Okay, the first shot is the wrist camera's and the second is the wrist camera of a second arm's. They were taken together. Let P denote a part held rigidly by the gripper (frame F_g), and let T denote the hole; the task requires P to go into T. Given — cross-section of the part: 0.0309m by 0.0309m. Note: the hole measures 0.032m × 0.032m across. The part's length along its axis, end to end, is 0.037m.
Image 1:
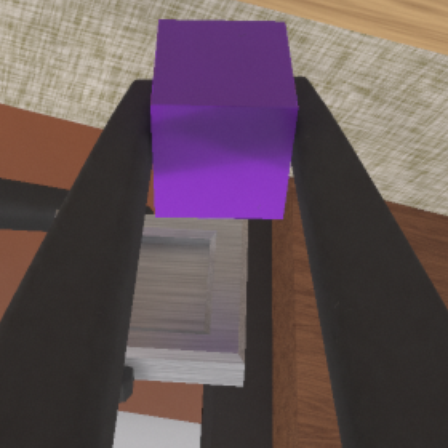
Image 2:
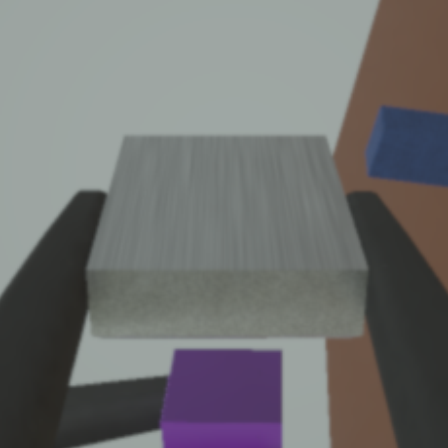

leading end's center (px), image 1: (218, 170)
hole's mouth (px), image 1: (155, 276)
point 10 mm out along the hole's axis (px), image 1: (154, 258)
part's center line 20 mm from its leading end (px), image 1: (220, 114)
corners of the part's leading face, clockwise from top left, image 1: (161, 128), (273, 129), (282, 219), (155, 217)
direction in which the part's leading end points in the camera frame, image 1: [-0.02, 0.77, 0.63]
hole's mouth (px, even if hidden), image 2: (226, 247)
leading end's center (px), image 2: (224, 383)
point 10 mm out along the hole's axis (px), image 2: (226, 286)
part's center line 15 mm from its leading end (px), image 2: (226, 427)
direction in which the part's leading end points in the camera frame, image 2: [-0.03, -0.91, -0.42]
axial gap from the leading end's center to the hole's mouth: 52.0 mm
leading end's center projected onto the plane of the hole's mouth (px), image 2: (225, 210)
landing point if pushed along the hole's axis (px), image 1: (216, 280)
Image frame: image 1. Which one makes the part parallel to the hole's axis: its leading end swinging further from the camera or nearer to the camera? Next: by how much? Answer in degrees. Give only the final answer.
2° further
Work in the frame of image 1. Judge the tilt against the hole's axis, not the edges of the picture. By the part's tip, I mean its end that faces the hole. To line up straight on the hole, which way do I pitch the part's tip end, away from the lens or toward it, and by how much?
Away from the lens, 2°
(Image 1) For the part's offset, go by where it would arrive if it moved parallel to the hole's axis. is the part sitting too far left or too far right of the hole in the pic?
too far right
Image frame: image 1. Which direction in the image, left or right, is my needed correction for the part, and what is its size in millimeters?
Left, 18.7 mm
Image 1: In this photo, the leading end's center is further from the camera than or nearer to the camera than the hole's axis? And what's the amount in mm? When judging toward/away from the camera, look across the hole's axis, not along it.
2.4 mm nearer
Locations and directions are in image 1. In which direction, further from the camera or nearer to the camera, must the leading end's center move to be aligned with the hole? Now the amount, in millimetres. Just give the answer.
2.4 mm further
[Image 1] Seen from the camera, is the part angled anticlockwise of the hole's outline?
Yes
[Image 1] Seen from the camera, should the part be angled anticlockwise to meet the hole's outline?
No
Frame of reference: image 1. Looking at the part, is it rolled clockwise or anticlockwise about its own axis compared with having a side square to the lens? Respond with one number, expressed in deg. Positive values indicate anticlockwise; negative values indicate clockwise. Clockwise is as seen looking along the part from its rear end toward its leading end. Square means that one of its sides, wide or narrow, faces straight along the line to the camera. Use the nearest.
3
